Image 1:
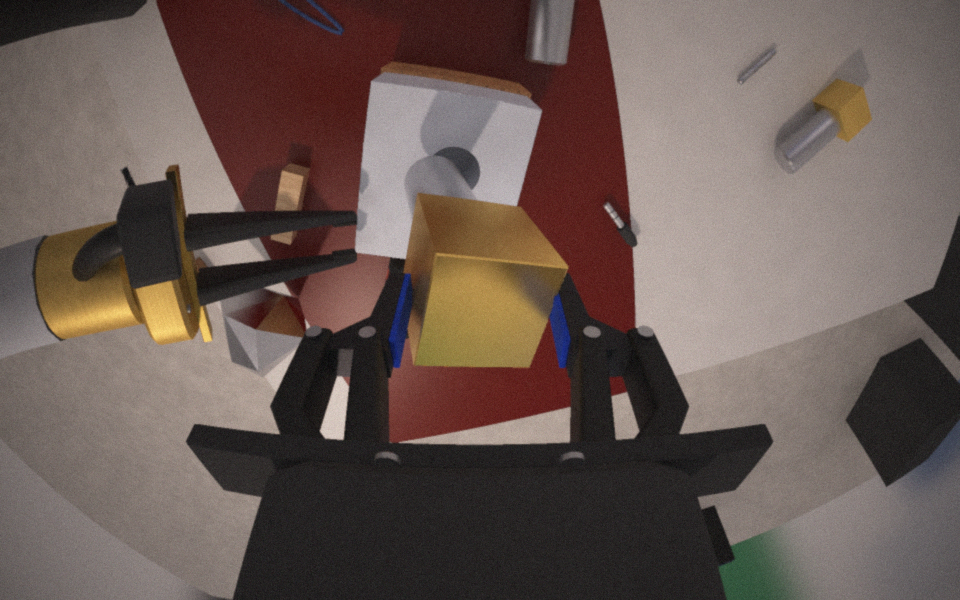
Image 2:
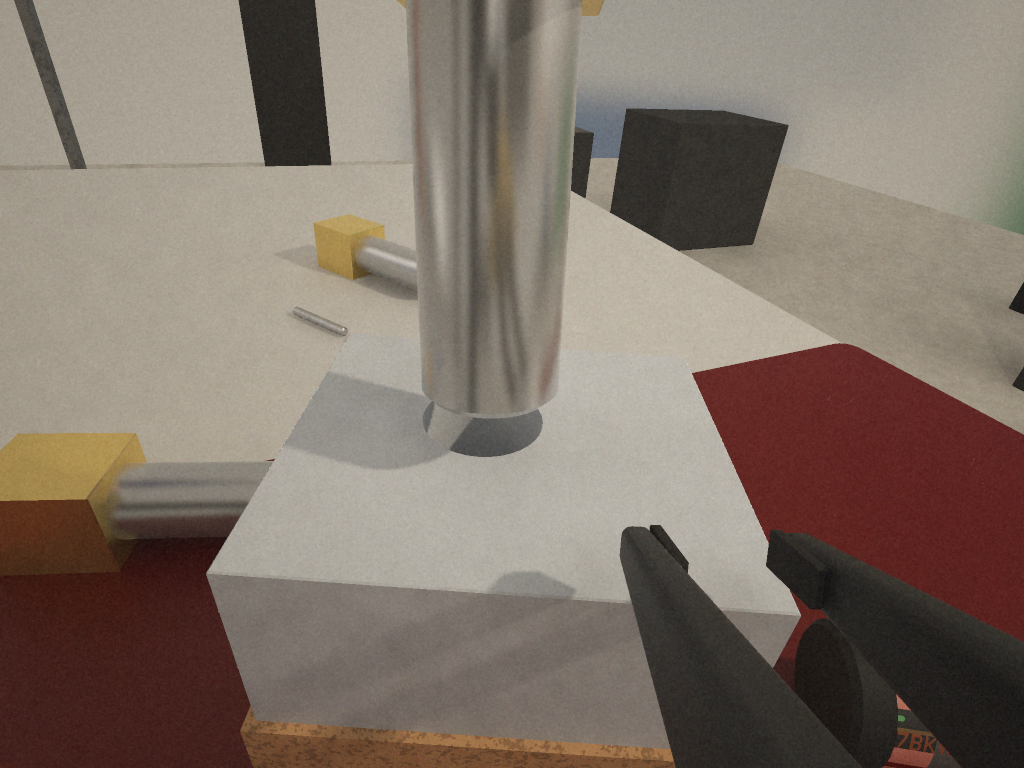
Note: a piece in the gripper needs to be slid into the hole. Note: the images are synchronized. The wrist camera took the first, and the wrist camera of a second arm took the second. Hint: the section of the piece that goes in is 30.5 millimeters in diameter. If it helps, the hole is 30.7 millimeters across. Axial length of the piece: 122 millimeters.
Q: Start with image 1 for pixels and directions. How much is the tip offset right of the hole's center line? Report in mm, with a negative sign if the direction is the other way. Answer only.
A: -11.2
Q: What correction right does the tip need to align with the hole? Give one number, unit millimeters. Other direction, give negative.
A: 11.2
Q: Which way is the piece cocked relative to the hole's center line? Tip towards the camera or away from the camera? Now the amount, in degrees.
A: Away, 1 degree
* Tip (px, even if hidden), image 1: [432, 181]
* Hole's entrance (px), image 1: [453, 172]
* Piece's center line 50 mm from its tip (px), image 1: [447, 219]
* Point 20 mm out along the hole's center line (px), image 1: [453, 184]
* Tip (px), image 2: [490, 392]
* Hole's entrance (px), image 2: [483, 418]
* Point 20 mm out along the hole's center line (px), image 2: [486, 350]
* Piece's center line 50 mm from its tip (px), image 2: [492, 152]
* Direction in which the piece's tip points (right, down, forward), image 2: [-0.02, 0.92, 0.39]
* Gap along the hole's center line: 15.4 mm
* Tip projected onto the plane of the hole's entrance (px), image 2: [487, 445]
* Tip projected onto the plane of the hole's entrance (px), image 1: [433, 172]
